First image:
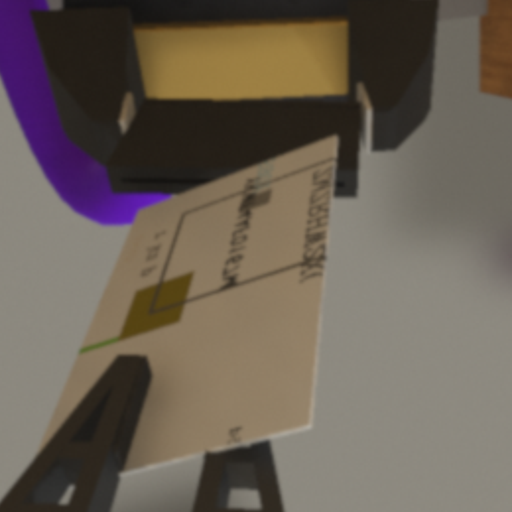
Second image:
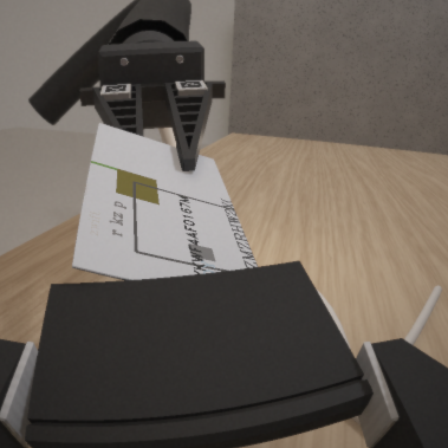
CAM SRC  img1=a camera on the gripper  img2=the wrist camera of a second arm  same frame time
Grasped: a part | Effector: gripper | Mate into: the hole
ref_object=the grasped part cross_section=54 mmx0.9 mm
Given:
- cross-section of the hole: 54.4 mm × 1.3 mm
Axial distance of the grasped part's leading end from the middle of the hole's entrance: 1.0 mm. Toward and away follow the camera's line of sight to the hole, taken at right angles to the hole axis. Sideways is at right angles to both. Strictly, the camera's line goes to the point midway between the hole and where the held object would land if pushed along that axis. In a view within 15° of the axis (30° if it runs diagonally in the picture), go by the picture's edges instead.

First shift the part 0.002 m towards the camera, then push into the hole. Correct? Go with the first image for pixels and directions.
Not yet. That move goes the wrong way. Swing the part's rear end 2.5 degrees towards the camera, pivoting on its leading end. Twist it 23.1 degrees clockwise, as seen from its rear end. Move the part 0.002 m away from the camera. Then guide it straight in.
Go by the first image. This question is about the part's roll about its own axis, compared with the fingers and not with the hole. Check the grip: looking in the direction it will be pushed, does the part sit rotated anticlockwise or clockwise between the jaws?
It sits rotated anticlockwise between the jaws.
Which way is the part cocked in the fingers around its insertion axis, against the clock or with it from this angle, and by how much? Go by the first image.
Against the clock, 23.1°
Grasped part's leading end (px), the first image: (233, 175)
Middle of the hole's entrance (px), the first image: (232, 182)
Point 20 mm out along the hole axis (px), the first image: (218, 226)
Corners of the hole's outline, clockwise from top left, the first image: (124, 177), (340, 182), (340, 186), (125, 182)
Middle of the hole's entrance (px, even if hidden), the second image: (178, 287)
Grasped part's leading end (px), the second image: (181, 291)
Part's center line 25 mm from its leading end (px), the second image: (171, 229)
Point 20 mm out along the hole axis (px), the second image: (170, 238)
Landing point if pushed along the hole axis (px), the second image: (181, 293)
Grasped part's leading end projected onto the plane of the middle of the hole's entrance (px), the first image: (234, 173)
